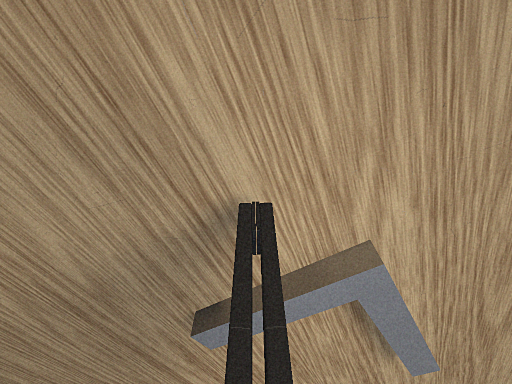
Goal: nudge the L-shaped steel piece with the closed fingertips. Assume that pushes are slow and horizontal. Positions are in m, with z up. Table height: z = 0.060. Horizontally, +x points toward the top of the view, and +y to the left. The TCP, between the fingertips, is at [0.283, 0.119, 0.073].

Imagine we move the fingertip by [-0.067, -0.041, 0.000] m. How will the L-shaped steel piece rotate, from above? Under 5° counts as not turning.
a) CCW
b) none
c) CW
b

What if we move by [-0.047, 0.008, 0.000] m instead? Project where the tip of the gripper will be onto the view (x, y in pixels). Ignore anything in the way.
[240, 281]
